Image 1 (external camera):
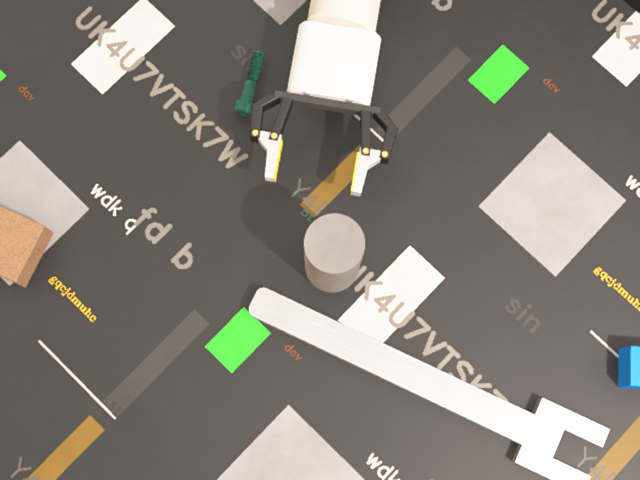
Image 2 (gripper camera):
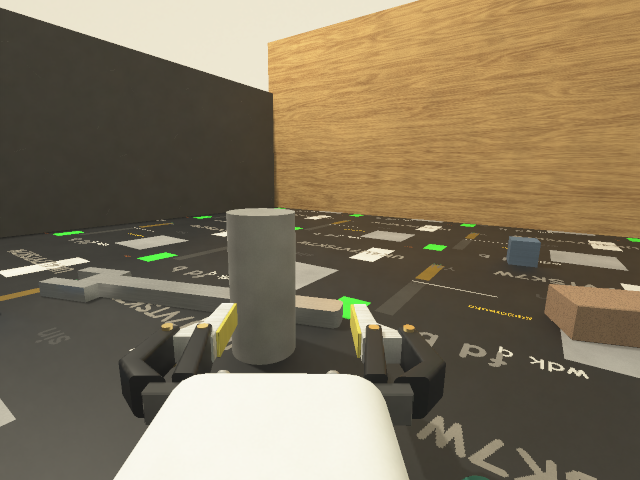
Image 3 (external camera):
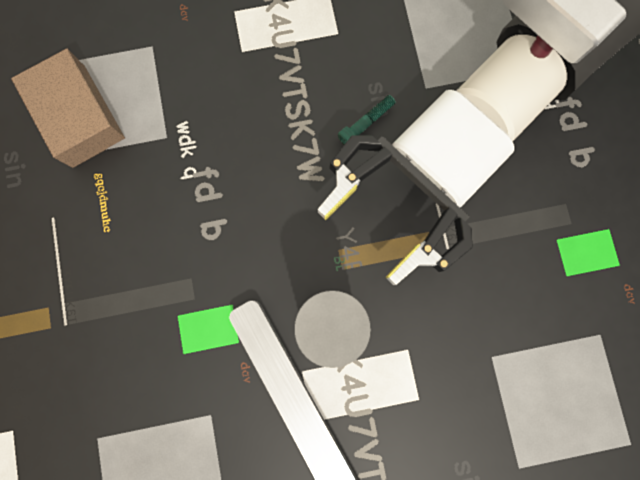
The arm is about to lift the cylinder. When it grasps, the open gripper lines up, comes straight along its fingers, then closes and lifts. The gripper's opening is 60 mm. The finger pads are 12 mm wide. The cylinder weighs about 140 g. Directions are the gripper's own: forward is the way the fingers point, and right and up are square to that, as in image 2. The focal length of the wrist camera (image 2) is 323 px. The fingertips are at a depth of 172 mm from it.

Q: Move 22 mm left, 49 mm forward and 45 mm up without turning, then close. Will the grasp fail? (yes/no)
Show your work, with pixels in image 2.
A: Open fingertips: (219, 217) and (311, 218)
Their height above the table: 93 mm
Way in: clear.
The fingers overlap it by 20 mm from their tips.
Width at the pads: 43 mm
Once gripped, the pads press on it about 10° from head-on.
Weight: about 140 g
Center of mass: (262, 282)
The pads can hold that.
Answer: no

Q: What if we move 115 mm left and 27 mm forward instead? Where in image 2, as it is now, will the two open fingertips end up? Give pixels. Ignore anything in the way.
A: (59, 293) and (158, 294)

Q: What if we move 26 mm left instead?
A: (187, 313) and (300, 314)

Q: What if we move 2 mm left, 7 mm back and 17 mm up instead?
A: (228, 287) and (349, 288)

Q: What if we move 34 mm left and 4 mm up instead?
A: (172, 305) and (286, 306)

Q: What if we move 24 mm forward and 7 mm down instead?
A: (247, 308) and (346, 309)

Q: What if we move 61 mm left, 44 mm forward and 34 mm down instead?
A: (164, 332) and (252, 333)

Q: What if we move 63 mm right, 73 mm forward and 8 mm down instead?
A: (344, 284) and (423, 284)
